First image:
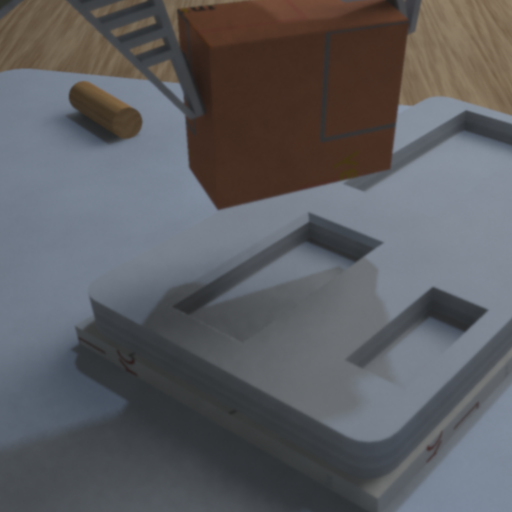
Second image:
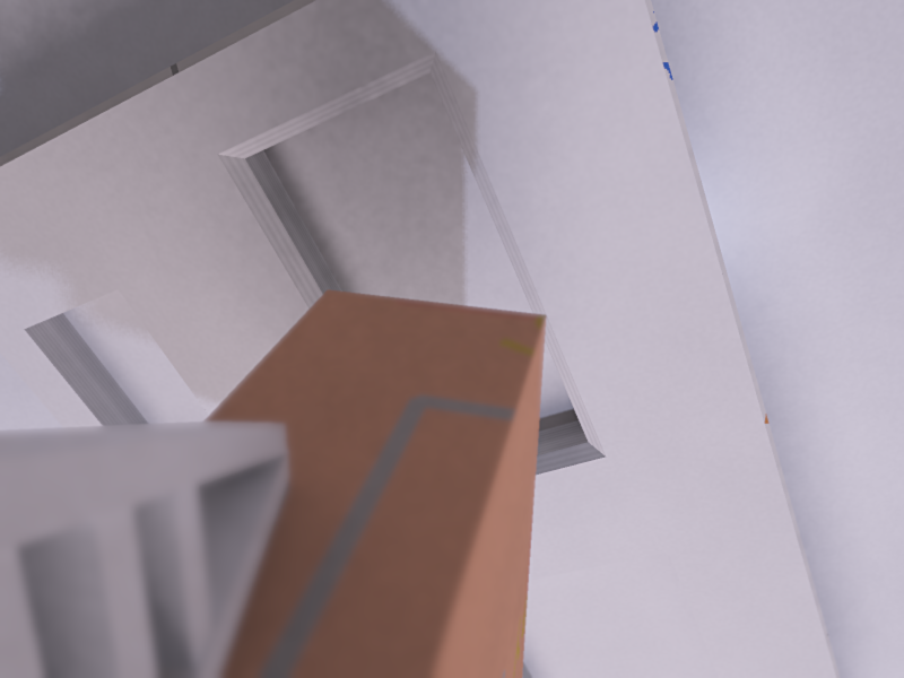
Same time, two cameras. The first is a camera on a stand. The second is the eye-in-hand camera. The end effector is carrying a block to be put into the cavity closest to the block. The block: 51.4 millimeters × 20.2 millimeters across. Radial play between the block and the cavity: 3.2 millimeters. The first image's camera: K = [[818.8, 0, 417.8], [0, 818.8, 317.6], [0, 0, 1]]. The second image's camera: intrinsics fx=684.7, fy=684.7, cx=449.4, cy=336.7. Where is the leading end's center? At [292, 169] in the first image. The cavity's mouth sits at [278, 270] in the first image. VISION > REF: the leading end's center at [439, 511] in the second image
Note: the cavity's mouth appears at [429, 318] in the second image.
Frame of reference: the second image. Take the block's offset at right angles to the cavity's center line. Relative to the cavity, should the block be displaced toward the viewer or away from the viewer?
Toward the viewer
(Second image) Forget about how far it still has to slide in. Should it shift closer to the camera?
Yes
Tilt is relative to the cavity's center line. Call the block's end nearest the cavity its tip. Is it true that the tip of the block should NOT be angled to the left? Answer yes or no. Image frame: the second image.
no
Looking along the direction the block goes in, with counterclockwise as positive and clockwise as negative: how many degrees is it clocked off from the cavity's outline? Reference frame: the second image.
-23°
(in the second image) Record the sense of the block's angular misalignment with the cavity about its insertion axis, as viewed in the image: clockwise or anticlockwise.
clockwise
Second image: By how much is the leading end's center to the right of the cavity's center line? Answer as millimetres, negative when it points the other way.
6.5
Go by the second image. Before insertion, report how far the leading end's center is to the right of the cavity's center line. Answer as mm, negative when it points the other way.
6.5
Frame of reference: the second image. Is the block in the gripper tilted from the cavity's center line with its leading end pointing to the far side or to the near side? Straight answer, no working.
Near side
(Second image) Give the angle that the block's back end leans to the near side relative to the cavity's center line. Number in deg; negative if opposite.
-3
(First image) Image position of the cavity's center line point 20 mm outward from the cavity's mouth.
[273, 209]
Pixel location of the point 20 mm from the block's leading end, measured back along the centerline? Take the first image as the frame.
[294, 105]
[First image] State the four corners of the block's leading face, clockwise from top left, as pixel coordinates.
[189, 168], [356, 133], [390, 170], [217, 211]
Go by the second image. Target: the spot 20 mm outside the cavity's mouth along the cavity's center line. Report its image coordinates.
[404, 402]
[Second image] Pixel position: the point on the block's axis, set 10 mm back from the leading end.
[411, 584]
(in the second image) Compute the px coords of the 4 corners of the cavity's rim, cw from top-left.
[239, 162], [427, 75], [589, 450], [430, 492]
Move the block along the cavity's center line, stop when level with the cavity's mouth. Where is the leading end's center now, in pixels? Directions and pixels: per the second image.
[464, 371]
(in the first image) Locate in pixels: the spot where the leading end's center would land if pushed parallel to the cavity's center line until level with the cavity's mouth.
[297, 254]
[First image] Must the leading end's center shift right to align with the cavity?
No
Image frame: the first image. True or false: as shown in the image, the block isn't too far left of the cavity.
True
